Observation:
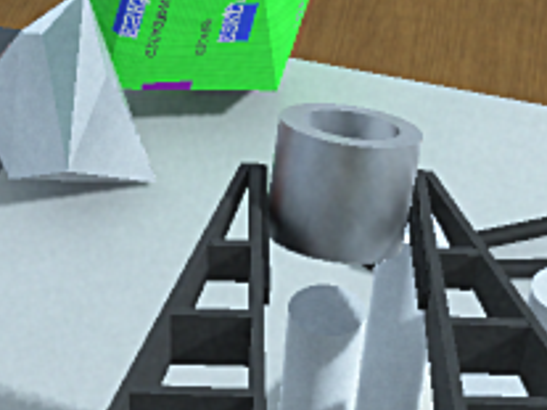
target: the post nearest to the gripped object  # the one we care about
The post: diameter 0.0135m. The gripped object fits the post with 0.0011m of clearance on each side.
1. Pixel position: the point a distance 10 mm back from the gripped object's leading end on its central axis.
(342, 180)
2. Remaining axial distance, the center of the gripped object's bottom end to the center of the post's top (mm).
13 mm
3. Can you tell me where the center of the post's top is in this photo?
(327, 309)
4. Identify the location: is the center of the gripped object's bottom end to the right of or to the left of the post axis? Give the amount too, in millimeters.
0 mm
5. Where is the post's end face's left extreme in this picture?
(288, 305)
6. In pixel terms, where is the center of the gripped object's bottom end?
(333, 238)
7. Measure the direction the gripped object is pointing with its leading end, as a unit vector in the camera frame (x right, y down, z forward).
[-0.13, 0.86, 0.49]
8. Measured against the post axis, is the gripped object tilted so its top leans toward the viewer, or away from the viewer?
away
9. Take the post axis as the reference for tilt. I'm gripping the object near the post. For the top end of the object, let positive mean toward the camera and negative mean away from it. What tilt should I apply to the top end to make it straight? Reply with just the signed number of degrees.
18
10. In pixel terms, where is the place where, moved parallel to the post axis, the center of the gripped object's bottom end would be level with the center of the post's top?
(326, 298)
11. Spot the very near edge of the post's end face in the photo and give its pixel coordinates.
(324, 335)
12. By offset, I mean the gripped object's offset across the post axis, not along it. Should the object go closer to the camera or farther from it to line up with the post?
Closer
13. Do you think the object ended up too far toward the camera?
No
